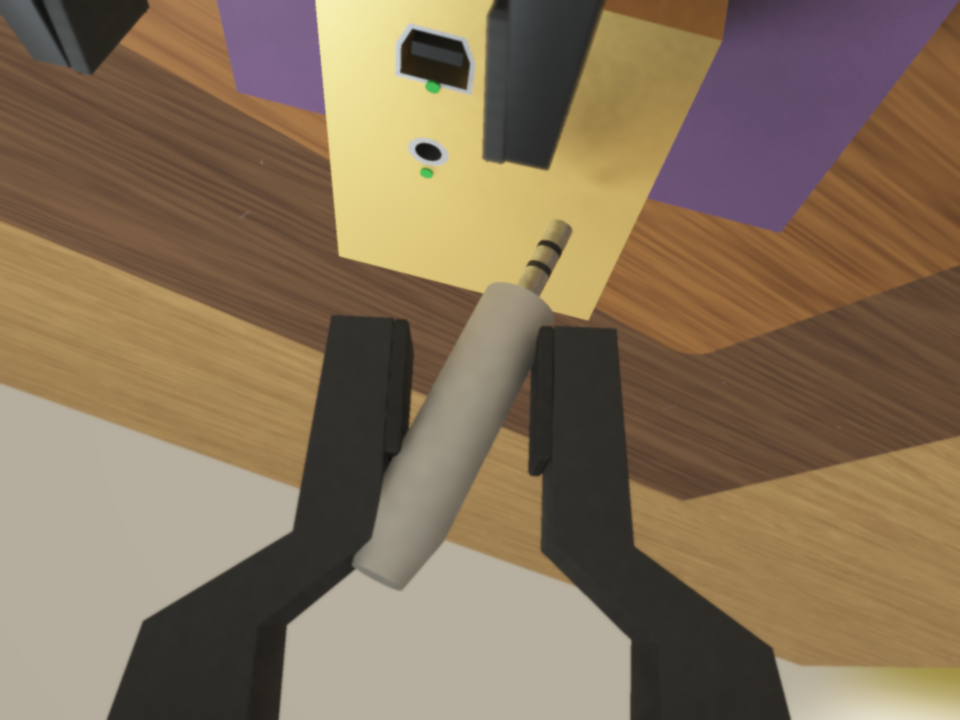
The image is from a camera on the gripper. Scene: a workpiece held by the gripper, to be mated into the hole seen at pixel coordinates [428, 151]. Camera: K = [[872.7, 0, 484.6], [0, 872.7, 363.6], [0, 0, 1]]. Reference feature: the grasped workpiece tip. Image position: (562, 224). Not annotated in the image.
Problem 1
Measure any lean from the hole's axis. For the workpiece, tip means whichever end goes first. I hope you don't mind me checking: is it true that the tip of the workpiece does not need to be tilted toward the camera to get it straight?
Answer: Yes
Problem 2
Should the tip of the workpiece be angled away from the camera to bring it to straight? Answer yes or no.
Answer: yes
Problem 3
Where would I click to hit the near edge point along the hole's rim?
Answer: (429, 143)
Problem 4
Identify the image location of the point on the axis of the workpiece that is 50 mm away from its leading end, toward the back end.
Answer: (390, 552)
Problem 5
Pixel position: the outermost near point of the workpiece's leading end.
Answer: (564, 220)
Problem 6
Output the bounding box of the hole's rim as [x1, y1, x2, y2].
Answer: [414, 142, 441, 161]
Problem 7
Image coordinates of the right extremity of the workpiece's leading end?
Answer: (570, 228)
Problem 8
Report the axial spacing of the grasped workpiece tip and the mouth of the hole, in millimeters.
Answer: 7 mm
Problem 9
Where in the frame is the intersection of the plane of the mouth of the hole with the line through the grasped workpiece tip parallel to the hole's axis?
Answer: (571, 185)
